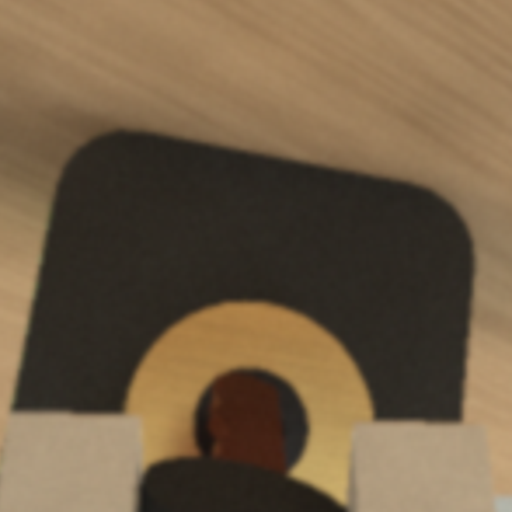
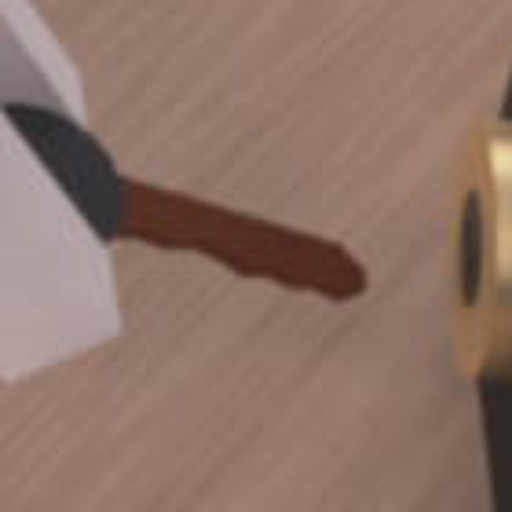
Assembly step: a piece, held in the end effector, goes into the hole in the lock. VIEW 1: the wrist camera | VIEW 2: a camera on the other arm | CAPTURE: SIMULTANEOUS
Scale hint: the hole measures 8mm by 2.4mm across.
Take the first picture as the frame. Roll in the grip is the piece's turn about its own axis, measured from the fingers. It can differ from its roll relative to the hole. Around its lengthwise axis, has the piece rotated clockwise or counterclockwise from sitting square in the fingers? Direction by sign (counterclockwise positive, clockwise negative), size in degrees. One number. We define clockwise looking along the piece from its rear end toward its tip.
-12

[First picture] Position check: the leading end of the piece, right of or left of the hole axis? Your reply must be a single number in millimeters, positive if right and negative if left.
-3

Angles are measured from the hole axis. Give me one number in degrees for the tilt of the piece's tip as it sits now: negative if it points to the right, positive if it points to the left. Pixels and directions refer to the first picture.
-8°

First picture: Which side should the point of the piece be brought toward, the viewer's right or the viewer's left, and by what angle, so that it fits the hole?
The viewer's left, 8°

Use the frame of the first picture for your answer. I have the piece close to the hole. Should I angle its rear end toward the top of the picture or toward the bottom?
Top

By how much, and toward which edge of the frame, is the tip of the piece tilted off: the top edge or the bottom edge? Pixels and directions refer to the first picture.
27° toward the top edge

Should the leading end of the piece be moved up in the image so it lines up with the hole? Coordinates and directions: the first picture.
no

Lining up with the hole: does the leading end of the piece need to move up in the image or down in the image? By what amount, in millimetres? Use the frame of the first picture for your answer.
3 mm down
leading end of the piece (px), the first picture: (239, 382)
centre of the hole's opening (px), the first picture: (251, 426)
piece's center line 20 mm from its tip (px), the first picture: (241, 440)
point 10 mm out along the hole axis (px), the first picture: (266, 410)
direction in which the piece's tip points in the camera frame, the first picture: [-0.01, -0.08, 1.00]
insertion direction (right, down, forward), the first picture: [-0.16, 0.38, 0.91]
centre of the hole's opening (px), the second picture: (470, 249)
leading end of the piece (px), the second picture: (361, 283)
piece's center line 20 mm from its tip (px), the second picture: (206, 236)
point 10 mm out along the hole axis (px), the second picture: (381, 246)
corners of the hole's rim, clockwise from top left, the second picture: (468, 214), (476, 271), (472, 284), (465, 227)
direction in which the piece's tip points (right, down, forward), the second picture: [0.88, 0.26, 0.41]
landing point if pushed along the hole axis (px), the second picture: (470, 286)
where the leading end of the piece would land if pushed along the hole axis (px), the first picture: (222, 403)
